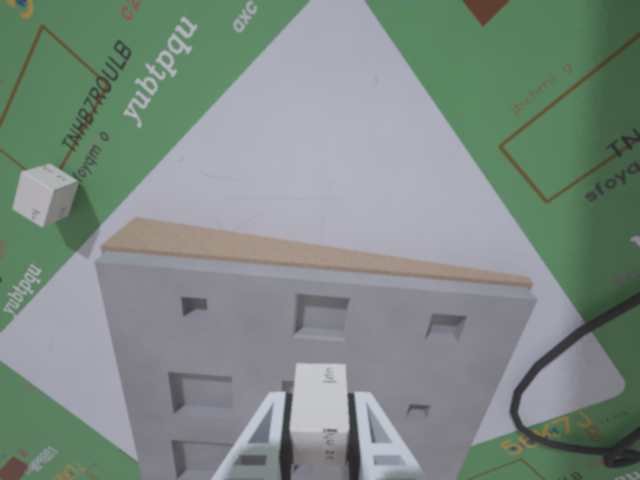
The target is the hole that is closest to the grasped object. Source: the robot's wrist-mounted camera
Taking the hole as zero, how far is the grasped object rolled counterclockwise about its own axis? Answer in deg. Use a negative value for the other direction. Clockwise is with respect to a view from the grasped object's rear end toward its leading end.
5
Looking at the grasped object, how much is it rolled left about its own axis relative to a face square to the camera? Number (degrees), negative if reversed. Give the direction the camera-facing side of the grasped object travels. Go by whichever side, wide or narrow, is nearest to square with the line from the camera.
1
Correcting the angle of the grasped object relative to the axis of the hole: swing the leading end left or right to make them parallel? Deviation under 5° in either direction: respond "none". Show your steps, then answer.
Leading end at (320, 379)
20 mm back along its center line: (319, 438)
If it were straight, that would be at (320, 438)
The difference has a component of 0.7 px left
At about 3.65 px/mm, that's 0.7 / 3.65 = 0.2 mm
Its rear end leans asin(0.2 / 20) = 1° that way, so its leading end points right
=> none
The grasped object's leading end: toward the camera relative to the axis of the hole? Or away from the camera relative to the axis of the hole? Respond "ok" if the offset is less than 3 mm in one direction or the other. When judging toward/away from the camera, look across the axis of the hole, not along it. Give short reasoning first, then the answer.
Leading end at (320, 379), hole at (321, 318)
Gap along the axis ≈ 38.8 mm
Pushed straight in, it lands at (321, 306)
Its miss has a component of 12.2 px toward the camera
Scale that way ≈ 1.88 px/mm
Offset = 12.2 / 1.88 = 6.5 mm
=> toward
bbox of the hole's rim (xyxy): [294, 295, 349, 339]
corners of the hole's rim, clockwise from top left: (298, 295), (349, 300), (343, 339), (294, 335)
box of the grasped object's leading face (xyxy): [298, 363, 343, 395]
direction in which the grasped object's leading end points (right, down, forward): [0.02, -0.45, 0.89]
